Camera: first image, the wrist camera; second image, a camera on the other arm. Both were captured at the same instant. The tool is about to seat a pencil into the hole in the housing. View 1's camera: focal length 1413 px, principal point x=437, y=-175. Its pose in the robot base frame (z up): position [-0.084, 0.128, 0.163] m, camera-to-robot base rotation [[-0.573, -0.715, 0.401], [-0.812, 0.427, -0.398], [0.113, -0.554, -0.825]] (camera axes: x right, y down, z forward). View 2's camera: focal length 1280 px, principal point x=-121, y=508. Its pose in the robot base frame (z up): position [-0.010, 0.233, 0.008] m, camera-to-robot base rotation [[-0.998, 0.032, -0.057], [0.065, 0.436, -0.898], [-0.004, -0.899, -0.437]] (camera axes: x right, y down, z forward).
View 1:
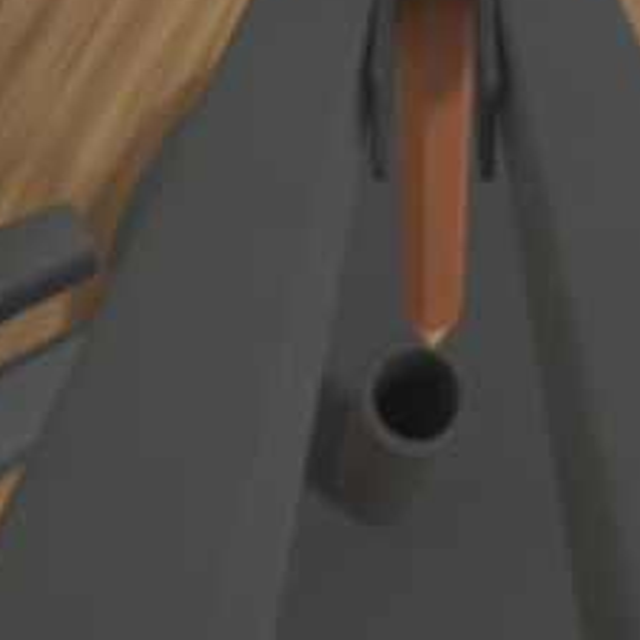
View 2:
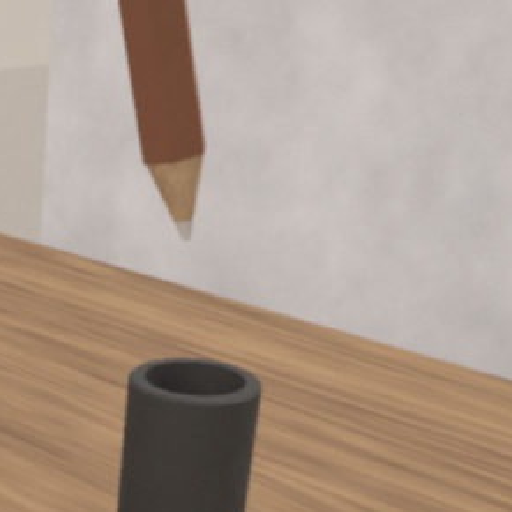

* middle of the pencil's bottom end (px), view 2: x=186, y=240
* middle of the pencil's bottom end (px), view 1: x=431, y=343

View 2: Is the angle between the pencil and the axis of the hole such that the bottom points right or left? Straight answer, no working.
right

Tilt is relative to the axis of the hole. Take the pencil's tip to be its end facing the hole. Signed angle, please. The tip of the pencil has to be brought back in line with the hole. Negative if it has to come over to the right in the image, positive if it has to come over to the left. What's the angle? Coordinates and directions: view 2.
13°
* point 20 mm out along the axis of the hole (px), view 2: x=212, y=218
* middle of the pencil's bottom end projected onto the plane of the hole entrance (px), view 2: x=173, y=373
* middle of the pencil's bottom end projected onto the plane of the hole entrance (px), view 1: x=418, y=373
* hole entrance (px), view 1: x=416, y=394

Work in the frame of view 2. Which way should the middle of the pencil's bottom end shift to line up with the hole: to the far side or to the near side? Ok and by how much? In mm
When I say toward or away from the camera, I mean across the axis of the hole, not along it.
1.1 mm to the near side

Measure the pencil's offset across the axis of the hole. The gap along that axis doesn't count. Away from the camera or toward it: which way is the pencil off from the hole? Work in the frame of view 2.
away
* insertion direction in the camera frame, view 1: [-0.11, 0.55, 0.82]
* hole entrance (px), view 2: x=194, y=378
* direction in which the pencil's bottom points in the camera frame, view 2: [0.24, 0.88, 0.40]
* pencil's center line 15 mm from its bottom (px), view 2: x=168, y=114
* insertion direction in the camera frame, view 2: [0.00, 0.90, 0.44]
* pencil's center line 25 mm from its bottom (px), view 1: x=432, y=246

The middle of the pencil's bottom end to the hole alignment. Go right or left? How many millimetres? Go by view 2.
2.7 mm right

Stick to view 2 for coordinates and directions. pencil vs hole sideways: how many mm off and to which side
2.7 mm, left
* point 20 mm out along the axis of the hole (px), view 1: x=432, y=360
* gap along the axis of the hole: 17.0 mm

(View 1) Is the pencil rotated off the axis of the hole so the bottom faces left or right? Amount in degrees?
6 degrees right

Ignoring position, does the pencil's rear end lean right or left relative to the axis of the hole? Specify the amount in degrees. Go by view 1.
6 degrees left
